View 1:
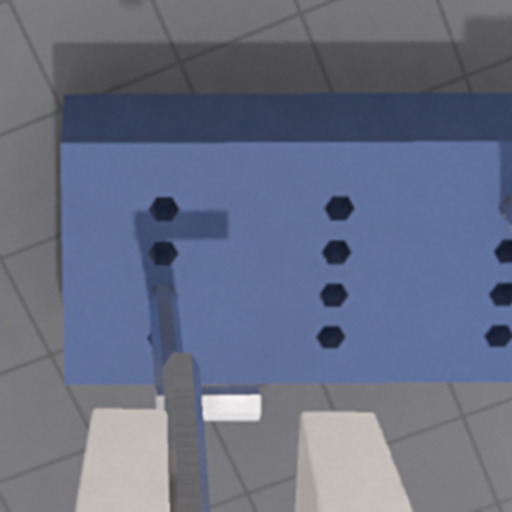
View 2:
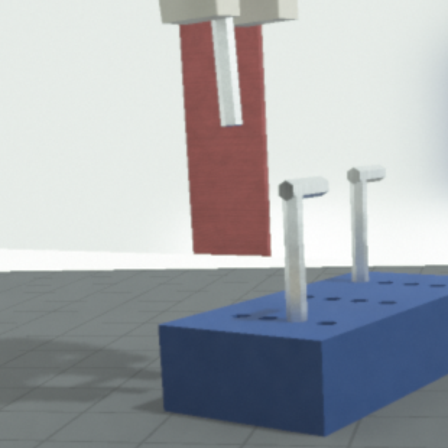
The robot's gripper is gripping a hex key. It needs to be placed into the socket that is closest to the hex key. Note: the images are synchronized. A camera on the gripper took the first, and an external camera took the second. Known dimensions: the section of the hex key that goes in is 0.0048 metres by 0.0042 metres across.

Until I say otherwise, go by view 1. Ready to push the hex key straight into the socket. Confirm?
Yes. It's lined up and straight, so slide it straight in.
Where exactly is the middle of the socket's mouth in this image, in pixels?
(164, 209)
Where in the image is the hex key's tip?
(181, 365)
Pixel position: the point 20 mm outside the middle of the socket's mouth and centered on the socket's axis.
(170, 270)
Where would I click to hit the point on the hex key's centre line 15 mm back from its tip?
(184, 433)
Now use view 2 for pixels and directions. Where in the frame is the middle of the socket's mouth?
(241, 315)
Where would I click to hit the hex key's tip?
(231, 126)
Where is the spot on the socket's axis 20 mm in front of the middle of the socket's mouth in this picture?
(236, 232)
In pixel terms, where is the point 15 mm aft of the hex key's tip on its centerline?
(225, 58)
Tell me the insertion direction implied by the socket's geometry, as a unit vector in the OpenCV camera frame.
[0.04, 0.98, 0.21]
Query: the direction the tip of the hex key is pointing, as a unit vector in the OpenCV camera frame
[0.08, 0.97, 0.23]
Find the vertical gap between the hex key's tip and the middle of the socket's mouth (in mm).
44.7
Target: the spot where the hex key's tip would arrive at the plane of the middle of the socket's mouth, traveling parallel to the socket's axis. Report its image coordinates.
(241, 315)
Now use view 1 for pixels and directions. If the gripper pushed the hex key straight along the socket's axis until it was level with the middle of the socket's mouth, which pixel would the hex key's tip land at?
(164, 209)
